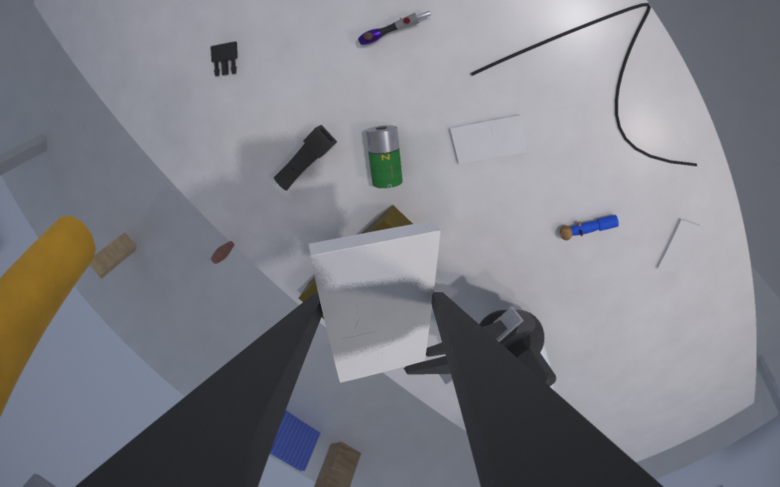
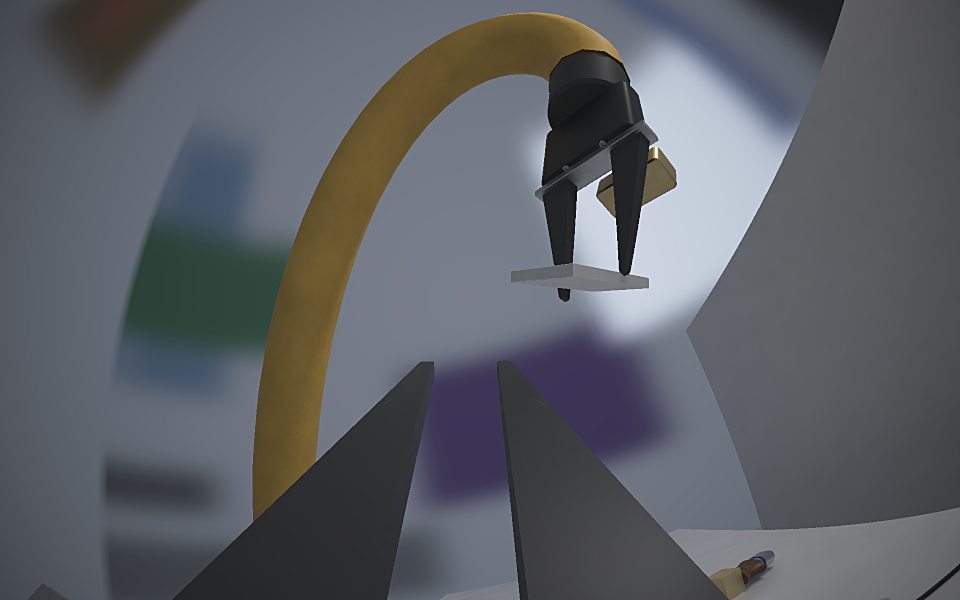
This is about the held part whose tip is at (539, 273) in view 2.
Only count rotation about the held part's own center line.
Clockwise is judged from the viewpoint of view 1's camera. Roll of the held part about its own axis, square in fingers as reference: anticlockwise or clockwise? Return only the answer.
anticlockwise

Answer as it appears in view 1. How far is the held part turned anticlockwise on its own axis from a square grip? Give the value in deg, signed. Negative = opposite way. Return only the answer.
17

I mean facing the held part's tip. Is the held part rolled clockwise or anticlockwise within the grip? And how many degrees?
clockwise, 17°
